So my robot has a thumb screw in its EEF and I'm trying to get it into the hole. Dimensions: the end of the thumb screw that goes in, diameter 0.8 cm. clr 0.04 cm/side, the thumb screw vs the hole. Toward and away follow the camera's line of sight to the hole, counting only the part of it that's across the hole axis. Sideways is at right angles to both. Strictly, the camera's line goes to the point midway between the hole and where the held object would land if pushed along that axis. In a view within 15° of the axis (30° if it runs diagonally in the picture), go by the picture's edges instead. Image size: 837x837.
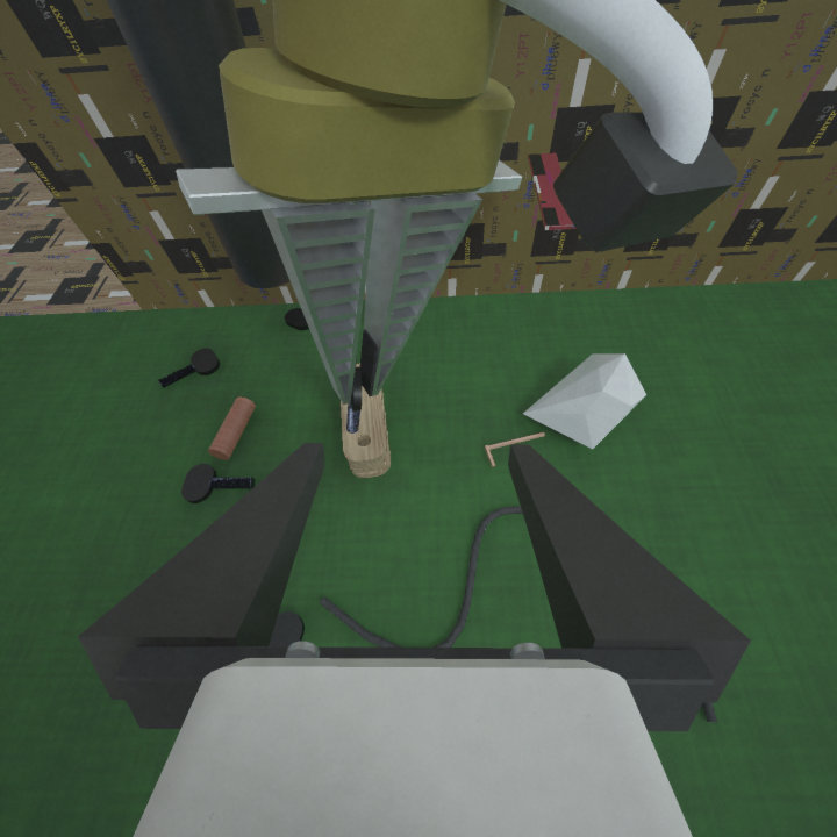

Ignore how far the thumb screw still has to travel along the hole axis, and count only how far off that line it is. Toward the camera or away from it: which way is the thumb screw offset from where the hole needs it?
Away
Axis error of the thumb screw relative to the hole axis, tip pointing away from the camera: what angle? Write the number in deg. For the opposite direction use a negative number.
-2
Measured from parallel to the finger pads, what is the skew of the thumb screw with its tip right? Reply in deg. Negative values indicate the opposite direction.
0
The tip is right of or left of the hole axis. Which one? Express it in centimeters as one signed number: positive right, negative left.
-0.45
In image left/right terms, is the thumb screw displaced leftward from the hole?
Yes
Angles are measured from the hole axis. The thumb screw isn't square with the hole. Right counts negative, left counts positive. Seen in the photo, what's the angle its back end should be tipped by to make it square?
15°
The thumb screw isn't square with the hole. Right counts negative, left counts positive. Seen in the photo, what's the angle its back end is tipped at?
-15°
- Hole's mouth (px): (363, 440)
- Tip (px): (352, 429)
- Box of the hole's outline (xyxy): [357, 434, 370, 446]
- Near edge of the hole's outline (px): (365, 446)
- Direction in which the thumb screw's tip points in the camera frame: [-0.17, 0.64, 0.75]
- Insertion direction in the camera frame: [0.06, 0.55, 0.84]
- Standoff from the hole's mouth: 0.87 cm
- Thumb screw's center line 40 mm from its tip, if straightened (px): (339, 391)
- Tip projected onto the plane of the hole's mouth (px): (354, 435)
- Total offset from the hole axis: 0.72 cm
